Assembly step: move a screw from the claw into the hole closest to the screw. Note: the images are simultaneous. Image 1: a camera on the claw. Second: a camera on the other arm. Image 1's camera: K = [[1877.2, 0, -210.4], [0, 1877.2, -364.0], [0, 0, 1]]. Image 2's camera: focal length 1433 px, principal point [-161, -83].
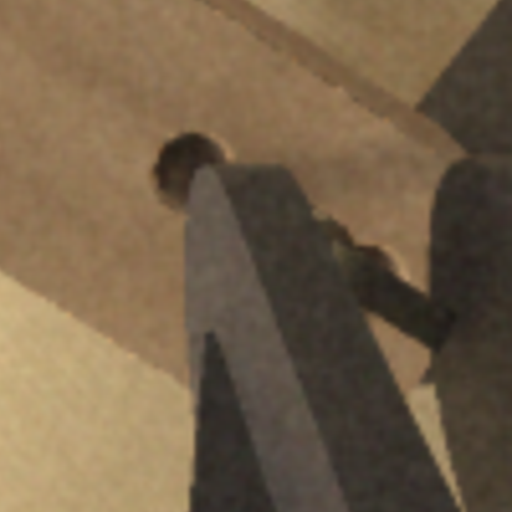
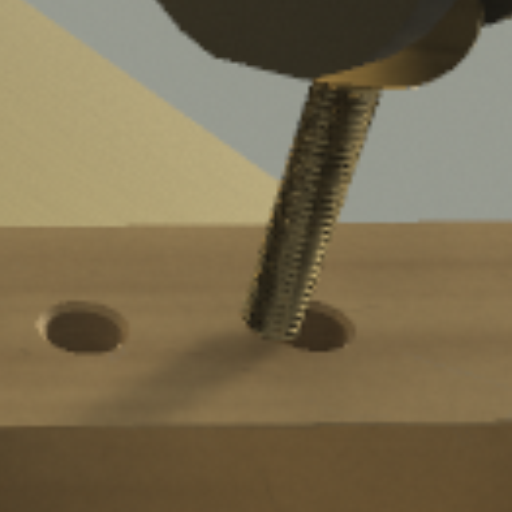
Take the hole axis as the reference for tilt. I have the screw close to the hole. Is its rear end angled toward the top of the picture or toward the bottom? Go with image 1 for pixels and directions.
Top
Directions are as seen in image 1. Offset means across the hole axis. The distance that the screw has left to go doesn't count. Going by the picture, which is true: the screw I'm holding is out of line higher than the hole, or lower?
lower
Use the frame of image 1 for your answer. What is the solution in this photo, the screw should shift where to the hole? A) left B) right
A
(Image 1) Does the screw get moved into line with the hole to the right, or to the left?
left
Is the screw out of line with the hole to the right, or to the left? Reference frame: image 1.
right
